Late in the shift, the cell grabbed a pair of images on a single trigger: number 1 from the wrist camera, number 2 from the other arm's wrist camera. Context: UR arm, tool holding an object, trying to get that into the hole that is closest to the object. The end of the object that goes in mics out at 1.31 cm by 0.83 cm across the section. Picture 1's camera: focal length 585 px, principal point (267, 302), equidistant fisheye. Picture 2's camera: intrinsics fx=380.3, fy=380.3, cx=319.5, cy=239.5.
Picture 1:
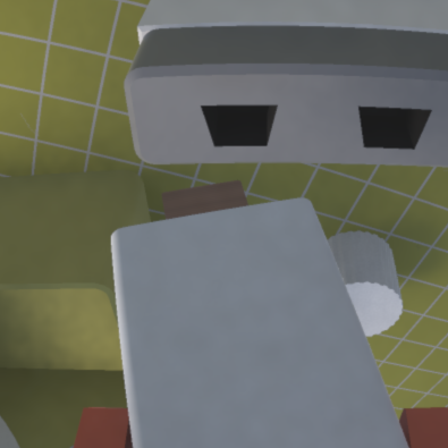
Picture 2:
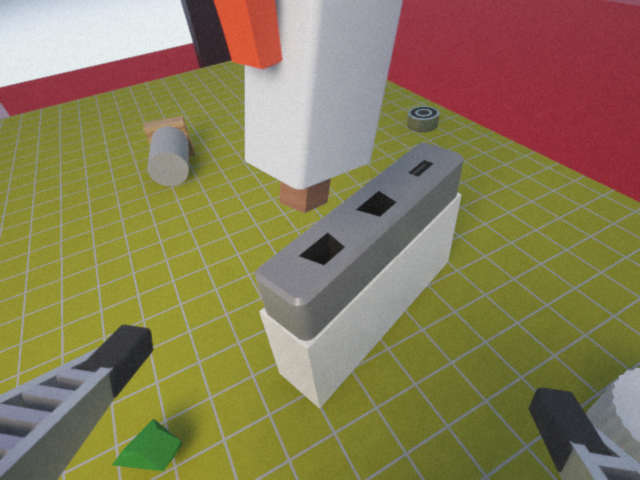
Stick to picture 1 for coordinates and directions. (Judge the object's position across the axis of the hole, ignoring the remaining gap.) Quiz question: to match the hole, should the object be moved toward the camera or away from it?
Toward it

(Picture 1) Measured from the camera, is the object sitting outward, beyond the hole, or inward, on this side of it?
Outward

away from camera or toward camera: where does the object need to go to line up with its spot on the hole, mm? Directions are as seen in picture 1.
toward camera, 1.2 mm

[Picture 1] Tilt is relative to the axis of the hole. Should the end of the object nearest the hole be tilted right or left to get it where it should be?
right

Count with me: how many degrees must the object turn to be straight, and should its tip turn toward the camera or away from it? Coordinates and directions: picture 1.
2 degrees, away from the camera.

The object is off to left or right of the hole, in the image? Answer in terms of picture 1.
Left

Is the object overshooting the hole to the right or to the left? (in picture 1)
left

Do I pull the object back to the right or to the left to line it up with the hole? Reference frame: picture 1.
right
